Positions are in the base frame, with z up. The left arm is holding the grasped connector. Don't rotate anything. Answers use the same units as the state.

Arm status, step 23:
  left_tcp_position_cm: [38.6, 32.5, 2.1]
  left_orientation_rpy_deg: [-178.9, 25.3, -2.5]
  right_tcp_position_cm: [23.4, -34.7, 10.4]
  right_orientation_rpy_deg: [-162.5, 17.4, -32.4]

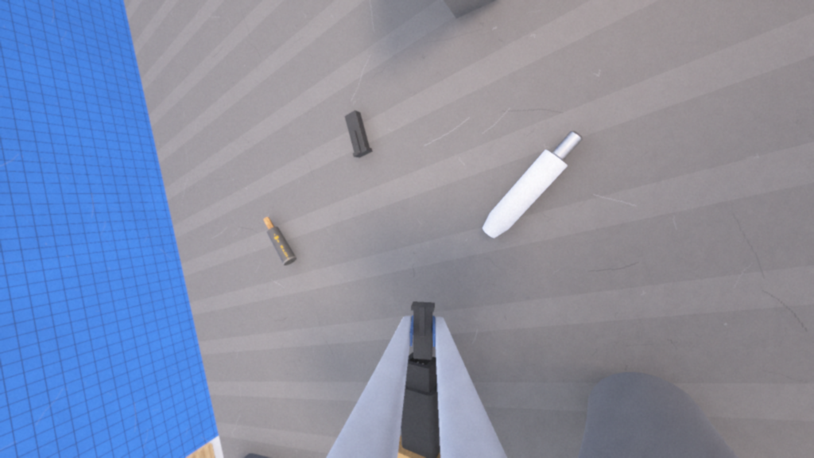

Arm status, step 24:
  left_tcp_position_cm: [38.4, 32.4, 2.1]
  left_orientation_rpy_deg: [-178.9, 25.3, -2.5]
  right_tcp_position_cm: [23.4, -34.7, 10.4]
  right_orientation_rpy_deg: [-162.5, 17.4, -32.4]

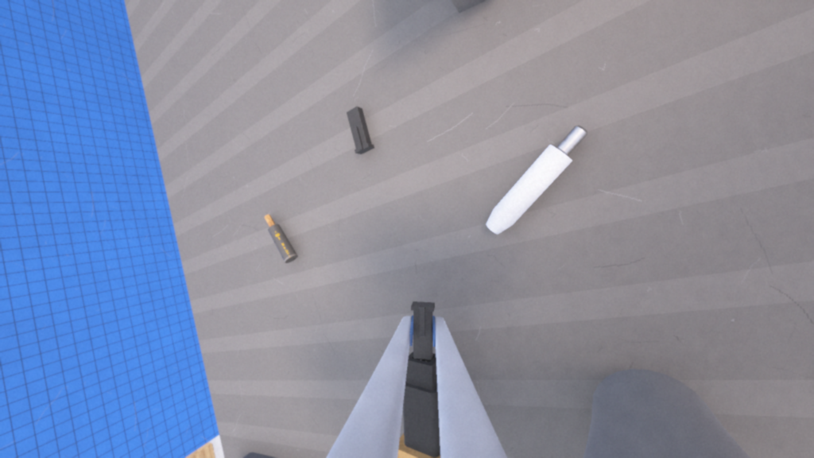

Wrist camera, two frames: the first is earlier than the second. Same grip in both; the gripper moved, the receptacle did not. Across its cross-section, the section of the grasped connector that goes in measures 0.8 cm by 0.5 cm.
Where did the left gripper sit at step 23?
[38.6, 32.5, 2.1]
